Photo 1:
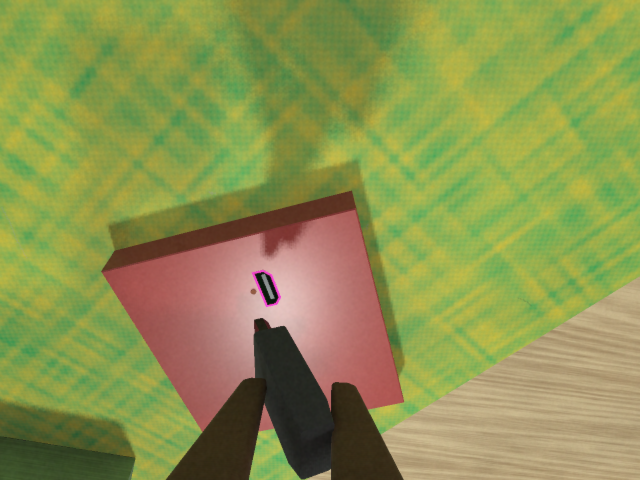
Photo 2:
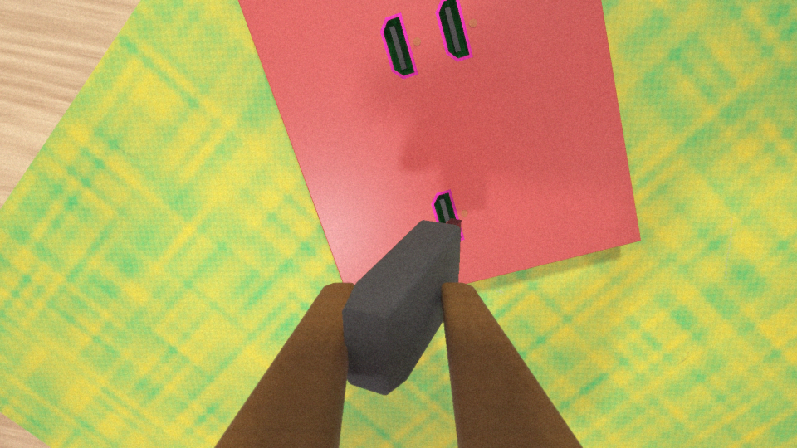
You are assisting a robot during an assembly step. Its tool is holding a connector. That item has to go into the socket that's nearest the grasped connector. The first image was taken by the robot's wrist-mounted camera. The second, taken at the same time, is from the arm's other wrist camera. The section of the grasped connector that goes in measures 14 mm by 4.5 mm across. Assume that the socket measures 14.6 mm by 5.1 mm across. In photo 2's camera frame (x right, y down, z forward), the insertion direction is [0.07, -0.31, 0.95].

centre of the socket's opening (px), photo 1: (267,288)
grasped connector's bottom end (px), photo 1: (261,336)
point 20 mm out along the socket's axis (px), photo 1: (263,326)
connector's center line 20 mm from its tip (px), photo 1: (281,378)
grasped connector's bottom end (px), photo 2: (451,244)
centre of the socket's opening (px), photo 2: (446,217)
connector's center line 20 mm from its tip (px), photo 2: (421,282)
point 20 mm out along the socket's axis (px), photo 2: (449,240)
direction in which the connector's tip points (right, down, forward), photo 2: [0.41, -0.36, 0.84]
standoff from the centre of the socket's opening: 24 mm
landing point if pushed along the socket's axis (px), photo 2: (448,216)
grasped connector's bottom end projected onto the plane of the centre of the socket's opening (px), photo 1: (266,289)
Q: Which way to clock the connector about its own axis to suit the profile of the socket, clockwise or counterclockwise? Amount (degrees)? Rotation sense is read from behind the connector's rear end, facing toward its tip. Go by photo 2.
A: 17 degrees counterclockwise
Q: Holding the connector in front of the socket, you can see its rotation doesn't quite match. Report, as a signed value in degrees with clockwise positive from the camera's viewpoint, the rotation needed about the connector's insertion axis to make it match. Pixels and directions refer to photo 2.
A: -17 degrees
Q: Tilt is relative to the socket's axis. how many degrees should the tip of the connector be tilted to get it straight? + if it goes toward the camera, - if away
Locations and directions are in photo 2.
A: -2°
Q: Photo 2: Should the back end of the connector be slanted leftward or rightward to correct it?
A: It should be slanted rightward.
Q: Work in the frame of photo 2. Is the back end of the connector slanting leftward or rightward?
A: It slants leftward.
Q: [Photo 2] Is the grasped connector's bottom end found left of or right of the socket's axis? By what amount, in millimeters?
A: 1 mm right
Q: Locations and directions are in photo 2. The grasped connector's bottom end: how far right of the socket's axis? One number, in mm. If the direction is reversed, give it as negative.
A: 1
